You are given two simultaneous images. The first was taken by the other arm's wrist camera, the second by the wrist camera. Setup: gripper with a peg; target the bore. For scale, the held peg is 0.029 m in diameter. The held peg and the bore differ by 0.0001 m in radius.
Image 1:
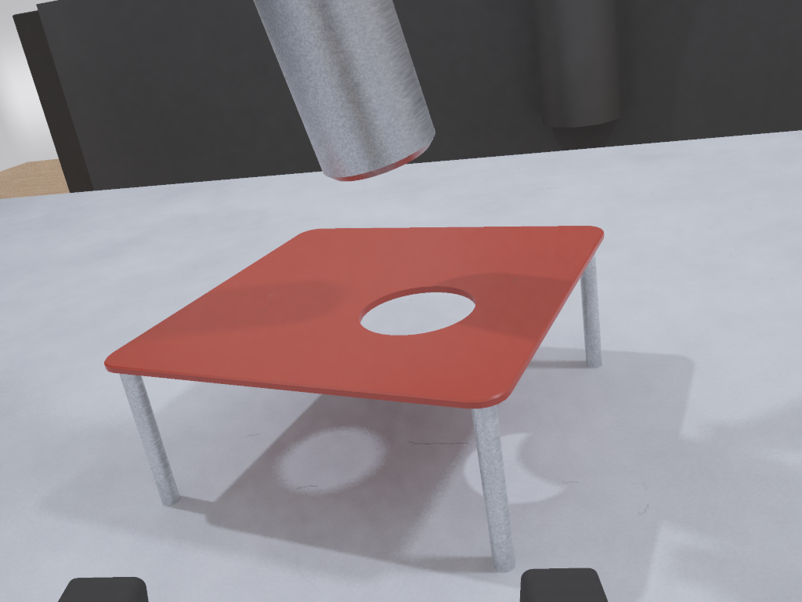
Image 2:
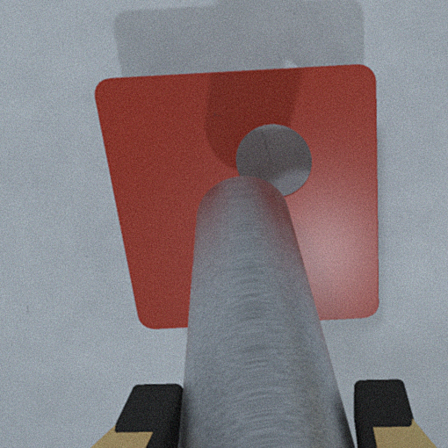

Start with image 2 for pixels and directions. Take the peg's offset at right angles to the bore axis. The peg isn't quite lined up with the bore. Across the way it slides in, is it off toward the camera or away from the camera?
away

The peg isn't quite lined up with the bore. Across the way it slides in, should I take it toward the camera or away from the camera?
toward

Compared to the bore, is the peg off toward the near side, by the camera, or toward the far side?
Toward the far side, 9.8 mm.

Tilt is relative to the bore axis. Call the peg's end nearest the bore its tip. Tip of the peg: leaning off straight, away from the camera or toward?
Toward

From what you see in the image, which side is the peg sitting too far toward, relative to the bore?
The left

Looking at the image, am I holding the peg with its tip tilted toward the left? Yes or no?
Yes

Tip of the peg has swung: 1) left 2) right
1
